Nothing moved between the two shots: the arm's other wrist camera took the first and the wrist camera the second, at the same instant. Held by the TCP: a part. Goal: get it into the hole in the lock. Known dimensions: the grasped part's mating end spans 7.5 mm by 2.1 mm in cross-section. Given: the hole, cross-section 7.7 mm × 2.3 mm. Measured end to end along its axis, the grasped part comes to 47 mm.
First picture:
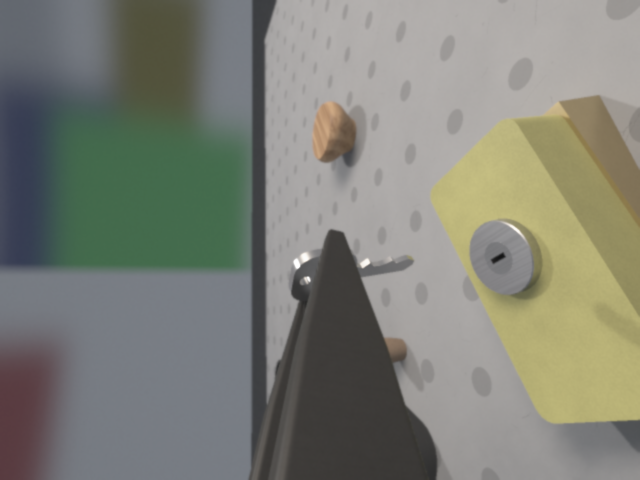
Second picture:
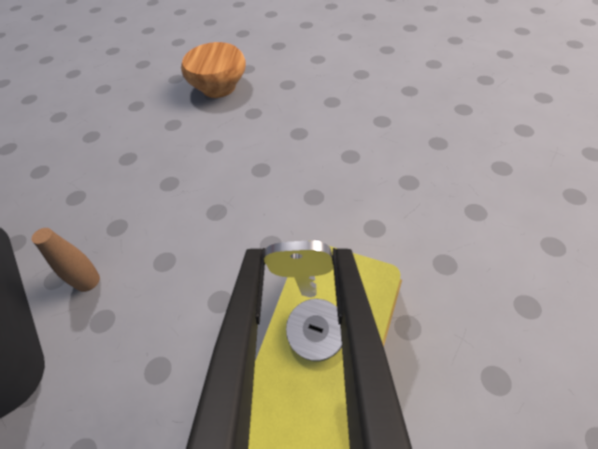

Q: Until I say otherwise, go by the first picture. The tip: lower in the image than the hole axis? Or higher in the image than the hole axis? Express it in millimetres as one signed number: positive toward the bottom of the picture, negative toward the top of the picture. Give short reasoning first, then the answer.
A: Tip at [412, 260], hole at [498, 258]
Gap along the axis ≈ 39.6 mm
Pushed straight in, it lands at [487, 240]
Its miss has a component of 20.1 px toward the top of the picture
Scale that way ≈ 2.46 px/mm
Offset = 20.1 / 2.46 = 8.2 mm
Answer: -8.2
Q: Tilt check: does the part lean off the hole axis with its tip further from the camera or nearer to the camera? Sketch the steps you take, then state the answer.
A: If it were straight, the part would be seen about 53° from end-on
It's seen about 57° from end-on
Its back end leans 57 - 53 = 4° further from the camera, so its tip points nearer to the camera
Answer: nearer
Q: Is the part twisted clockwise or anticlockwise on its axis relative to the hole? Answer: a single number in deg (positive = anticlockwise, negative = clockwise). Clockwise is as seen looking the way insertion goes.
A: 21
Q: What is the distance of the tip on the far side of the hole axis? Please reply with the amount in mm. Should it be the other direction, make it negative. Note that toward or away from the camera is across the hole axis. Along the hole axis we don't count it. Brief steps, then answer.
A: Tip at [412, 260], hole at [498, 258]
Gap along the axis ≈ 39.6 mm
Pushed straight in, it lands at [487, 240]
Its miss has a component of 4.3 px further from the camera
Scale that way ≈ 1.93 px/mm
Offset = 4.3 / 1.93 = 2.2 mm
Answer: 2.2
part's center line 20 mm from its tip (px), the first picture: [364, 268]
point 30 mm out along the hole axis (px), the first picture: [442, 274]
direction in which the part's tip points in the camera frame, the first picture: [0.93, -0.12, 0.35]
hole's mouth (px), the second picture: [315, 328]
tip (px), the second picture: [311, 294]
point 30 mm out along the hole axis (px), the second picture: [308, 318]
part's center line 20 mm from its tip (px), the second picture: [305, 277]
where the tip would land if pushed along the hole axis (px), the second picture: [320, 312]
